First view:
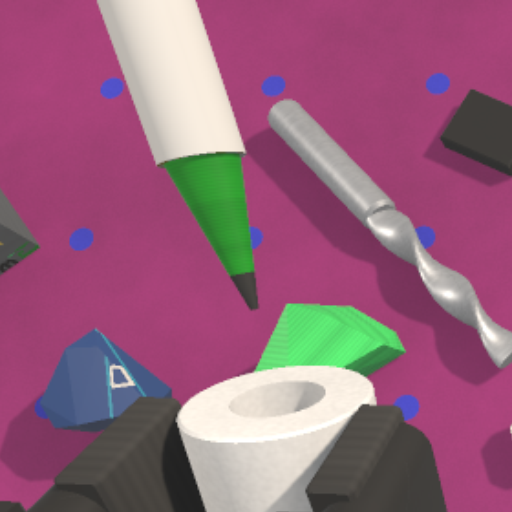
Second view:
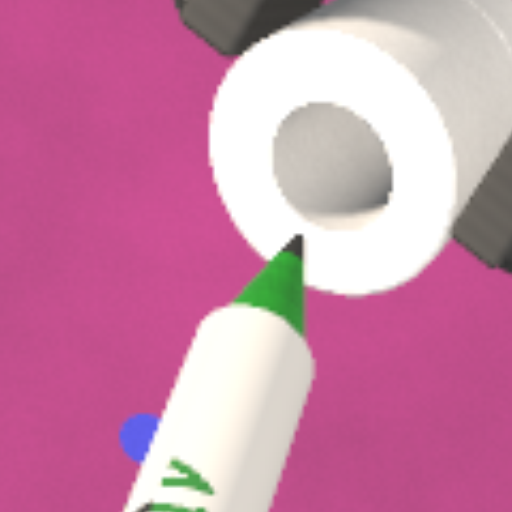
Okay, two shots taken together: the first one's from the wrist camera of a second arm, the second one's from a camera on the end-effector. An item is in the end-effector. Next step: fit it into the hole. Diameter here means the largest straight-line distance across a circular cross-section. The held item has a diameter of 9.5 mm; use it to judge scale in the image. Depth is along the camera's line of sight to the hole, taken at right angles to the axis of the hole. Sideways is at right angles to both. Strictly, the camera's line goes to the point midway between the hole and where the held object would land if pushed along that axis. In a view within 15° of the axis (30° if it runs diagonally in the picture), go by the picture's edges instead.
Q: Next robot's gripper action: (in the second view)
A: Tilt the item's back end 3 degrees left and 16 degrees toward the top of the picture, pivoting on its leading end. Move the item 3 mm toward the top of the picture. Then push it straight in.

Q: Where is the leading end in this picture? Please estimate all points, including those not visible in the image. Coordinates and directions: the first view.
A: (254, 309)

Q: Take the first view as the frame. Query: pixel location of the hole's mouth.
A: (278, 398)

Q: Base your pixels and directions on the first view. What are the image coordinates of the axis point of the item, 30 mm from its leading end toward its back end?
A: (163, 46)

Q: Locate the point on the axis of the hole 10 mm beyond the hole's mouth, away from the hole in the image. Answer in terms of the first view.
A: (258, 322)

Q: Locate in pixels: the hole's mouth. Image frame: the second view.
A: (332, 168)

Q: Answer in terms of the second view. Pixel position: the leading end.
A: (299, 239)

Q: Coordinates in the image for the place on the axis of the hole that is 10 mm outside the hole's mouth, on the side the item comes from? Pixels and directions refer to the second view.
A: (298, 196)

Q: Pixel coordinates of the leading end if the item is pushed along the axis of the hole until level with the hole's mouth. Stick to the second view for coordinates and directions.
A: (334, 207)

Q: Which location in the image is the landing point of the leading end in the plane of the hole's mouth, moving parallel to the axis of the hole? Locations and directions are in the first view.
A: (275, 388)
